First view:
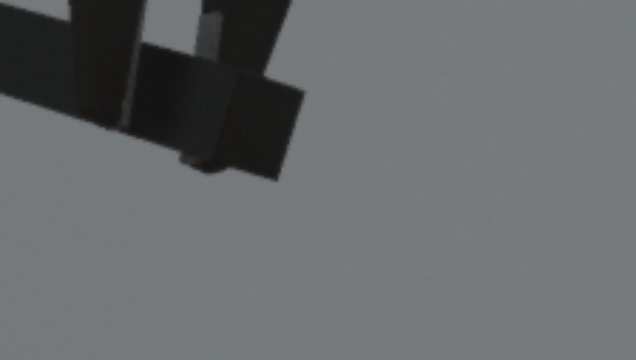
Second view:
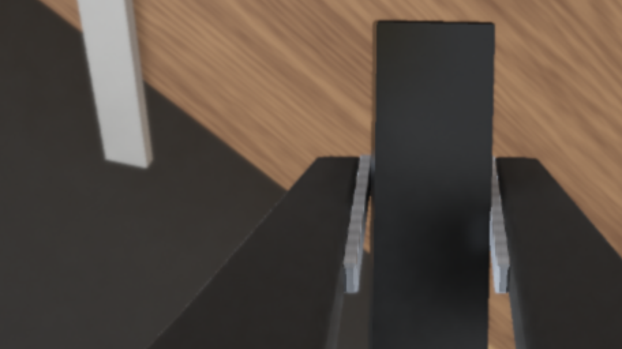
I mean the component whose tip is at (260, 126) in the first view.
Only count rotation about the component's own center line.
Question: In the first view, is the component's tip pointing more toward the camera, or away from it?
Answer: toward
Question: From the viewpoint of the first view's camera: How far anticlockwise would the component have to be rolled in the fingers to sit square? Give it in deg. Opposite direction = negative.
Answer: -6
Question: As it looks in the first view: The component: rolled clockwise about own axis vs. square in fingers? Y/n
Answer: no
